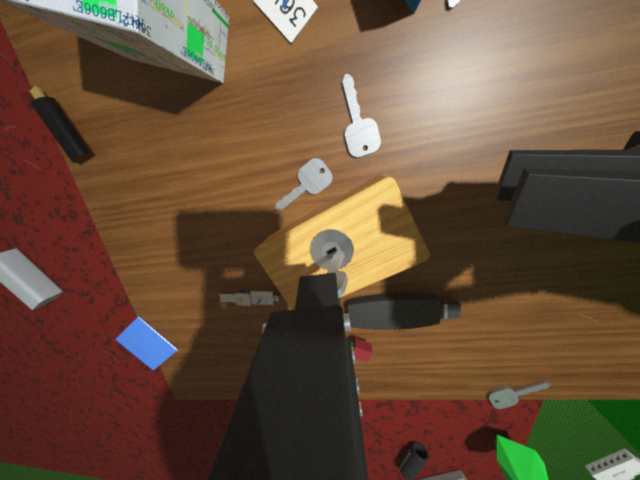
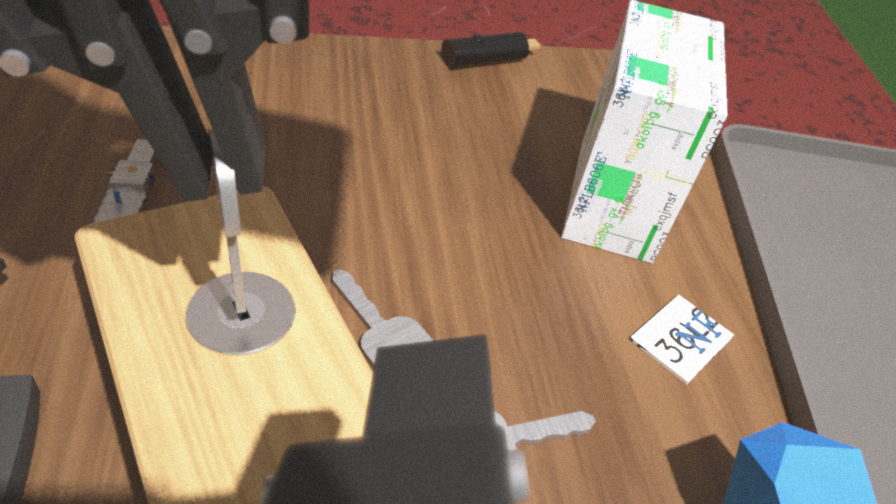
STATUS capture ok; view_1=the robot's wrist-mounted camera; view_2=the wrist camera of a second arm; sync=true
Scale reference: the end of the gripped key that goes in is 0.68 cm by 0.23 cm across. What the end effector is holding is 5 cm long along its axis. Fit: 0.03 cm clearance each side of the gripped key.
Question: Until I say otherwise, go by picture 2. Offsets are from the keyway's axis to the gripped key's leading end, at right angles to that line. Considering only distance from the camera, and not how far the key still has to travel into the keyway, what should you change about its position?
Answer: Move it farther from the camera
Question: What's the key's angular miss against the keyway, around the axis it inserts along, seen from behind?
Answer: 10 degrees clockwise
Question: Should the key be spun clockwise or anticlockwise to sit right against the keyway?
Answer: anticlockwise
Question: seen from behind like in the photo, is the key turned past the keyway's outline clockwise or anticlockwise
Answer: clockwise
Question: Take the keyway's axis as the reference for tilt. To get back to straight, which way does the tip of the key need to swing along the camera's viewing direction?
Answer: Away from the camera
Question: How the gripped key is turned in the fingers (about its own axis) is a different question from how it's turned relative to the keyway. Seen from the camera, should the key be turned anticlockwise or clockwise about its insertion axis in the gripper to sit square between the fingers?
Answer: Clockwise
